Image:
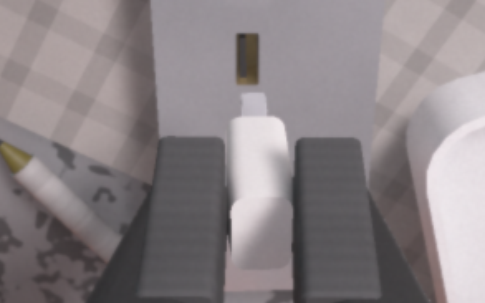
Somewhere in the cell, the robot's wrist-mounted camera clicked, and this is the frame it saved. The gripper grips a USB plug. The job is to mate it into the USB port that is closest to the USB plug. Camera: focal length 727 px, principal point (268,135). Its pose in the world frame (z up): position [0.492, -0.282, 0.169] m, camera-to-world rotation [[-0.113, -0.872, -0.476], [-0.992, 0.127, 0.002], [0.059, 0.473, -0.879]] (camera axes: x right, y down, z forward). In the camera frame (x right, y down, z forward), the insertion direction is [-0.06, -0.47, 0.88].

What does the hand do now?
It's lined up and straight, so push it straight in.
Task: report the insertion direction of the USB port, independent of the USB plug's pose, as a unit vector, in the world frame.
[0.00, 0.00, -1.00]
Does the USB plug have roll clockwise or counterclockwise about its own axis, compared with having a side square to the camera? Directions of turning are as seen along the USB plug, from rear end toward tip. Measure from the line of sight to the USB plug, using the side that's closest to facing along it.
Clockwise
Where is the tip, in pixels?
(252,121)
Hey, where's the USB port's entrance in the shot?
(247,59)
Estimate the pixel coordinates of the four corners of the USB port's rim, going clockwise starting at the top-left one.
(235,33), (259,32), (258,85), (235,85)
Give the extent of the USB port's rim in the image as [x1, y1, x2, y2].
[235, 32, 259, 85]
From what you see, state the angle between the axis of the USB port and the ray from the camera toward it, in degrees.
22°
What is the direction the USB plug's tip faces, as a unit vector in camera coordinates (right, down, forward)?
[-0.06, -0.47, 0.88]
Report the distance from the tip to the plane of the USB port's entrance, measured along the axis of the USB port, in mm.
31 mm
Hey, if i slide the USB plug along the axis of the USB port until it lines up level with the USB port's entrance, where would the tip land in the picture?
(247,59)
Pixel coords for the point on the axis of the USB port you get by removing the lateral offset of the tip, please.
(252,121)
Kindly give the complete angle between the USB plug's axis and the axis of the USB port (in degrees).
0°
